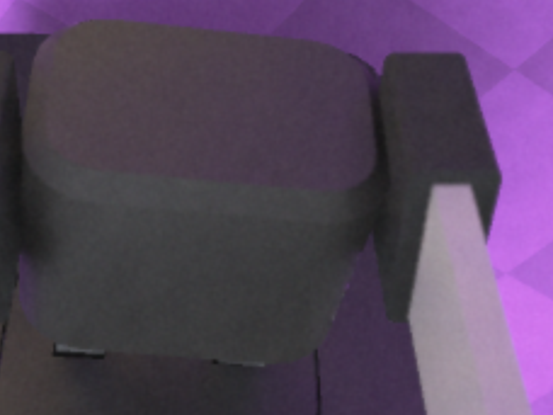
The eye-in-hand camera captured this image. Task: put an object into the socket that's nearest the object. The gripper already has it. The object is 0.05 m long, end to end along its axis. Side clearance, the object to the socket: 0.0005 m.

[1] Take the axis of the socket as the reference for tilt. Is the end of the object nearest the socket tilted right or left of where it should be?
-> left

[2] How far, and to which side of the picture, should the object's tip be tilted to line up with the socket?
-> 5.1° to the right

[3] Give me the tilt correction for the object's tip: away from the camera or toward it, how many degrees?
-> Toward the camera, 6.5°

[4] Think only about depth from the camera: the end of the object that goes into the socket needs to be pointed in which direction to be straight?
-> Toward the camera

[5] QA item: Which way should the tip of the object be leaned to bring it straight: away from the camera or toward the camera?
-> The tip should be leaned 6.5° toward the camera.

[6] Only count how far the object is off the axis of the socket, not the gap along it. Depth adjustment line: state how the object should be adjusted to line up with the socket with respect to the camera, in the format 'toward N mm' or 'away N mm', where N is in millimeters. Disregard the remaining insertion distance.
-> away 1 mm

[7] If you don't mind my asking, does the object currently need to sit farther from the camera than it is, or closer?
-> farther
